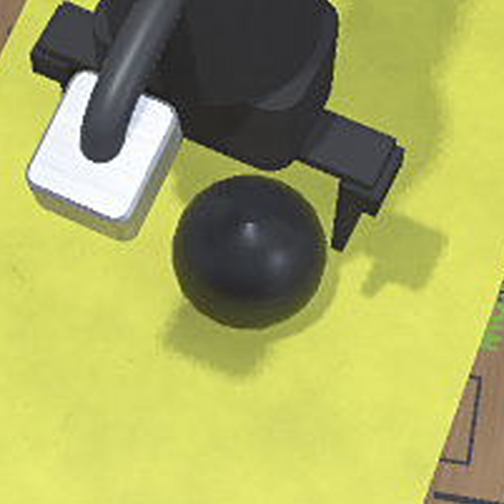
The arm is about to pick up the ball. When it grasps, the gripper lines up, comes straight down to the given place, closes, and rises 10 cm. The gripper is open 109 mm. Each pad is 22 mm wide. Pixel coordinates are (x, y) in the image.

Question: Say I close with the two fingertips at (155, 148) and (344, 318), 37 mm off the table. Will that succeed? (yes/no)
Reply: yes
